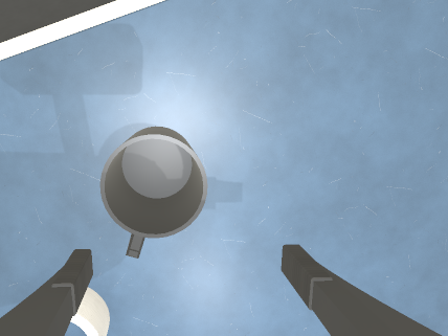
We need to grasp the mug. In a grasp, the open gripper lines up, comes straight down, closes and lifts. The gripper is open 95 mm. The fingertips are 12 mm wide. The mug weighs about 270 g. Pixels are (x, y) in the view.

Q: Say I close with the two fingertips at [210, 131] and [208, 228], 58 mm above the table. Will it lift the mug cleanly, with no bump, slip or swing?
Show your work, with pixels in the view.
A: Way in: clear.
Between the pads: nothing. They close 2 mm to the side of it.
Answer: No.
